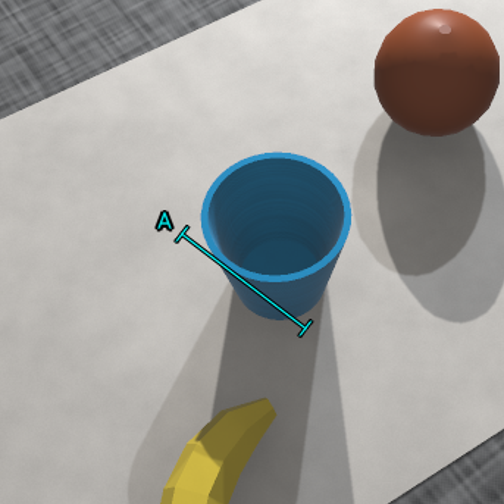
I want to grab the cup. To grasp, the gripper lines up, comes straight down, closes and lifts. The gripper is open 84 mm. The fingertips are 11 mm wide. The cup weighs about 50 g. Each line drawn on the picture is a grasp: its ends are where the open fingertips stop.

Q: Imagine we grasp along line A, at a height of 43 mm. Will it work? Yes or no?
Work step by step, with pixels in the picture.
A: Open fingertips: (181, 234) and (305, 328)
Way in: clear.
The fingers overlap it by 27 mm from their tips.
They meet a corner or a slope.
That's too steep for friction to hold.
Answer: No
